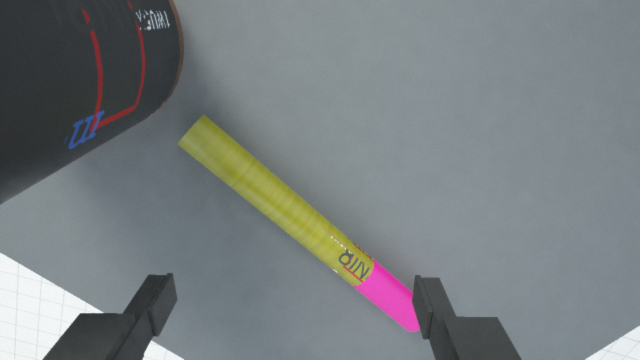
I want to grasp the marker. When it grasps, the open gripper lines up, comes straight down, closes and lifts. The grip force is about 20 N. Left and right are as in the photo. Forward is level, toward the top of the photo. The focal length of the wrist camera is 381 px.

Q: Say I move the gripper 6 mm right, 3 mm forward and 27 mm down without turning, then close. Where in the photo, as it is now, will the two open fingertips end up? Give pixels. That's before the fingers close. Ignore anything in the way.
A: (210, 238) and (413, 240)

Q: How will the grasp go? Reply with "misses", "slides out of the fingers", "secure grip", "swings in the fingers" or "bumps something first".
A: misses

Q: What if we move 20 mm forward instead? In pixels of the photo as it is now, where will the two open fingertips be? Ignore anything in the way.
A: (166, 238) and (418, 241)

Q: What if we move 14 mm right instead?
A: (214, 286) and (452, 288)

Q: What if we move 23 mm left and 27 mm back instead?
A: (128, 340) and (348, 342)

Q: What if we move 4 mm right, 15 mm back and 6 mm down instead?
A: (197, 307) and (417, 309)

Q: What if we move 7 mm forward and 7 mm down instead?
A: (179, 259) and (410, 261)

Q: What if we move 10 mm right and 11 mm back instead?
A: (205, 309) and (435, 311)

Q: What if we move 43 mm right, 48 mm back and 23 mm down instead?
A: (300, 336) and (484, 338)
